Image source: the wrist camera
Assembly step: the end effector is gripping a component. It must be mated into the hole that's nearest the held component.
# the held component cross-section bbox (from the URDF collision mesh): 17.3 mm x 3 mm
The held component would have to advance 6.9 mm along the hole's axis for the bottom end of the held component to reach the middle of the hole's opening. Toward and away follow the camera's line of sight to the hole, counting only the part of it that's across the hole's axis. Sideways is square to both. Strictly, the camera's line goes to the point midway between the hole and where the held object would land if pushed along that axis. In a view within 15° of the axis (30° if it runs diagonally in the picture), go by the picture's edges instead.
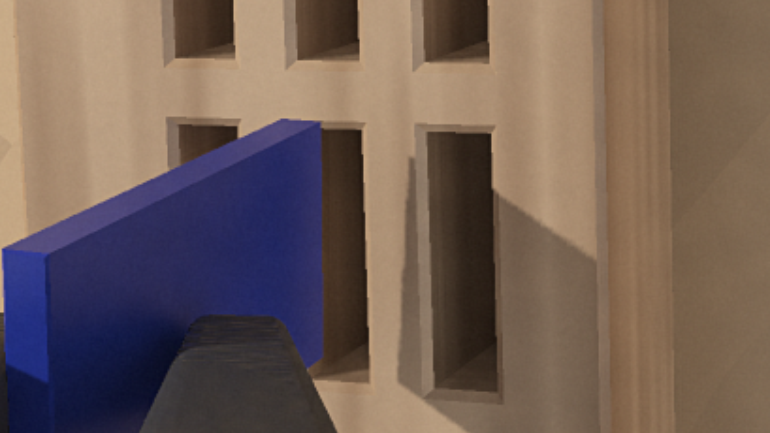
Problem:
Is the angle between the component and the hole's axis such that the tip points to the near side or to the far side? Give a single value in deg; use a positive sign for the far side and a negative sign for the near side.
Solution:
-1
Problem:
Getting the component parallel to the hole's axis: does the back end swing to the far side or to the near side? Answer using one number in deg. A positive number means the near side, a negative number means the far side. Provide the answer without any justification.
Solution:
1
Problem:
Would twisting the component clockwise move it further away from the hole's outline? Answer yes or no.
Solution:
Yes
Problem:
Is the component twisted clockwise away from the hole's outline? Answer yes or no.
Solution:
Yes
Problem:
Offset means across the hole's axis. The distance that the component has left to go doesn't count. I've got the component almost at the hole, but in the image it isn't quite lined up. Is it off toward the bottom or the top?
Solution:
top
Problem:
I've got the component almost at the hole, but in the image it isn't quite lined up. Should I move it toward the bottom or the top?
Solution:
bottom
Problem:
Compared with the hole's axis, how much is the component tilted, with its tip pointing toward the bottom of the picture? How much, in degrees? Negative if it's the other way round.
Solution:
-2
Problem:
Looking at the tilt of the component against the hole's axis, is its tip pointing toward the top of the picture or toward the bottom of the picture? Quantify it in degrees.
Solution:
2° up
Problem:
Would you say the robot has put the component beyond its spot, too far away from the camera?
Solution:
No
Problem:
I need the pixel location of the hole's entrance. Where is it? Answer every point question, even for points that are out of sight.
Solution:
[331, 257]
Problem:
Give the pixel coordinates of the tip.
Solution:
[303, 237]
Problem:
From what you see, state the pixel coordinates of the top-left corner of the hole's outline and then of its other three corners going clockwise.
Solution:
[296, 129], [358, 130], [367, 386], [305, 381]
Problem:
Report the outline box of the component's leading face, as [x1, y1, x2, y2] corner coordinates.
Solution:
[283, 118, 324, 356]
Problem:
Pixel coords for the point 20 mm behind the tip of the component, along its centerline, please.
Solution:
[177, 313]
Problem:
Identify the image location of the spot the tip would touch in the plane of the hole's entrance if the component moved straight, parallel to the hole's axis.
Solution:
[341, 219]
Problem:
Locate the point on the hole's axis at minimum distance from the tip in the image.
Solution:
[294, 277]
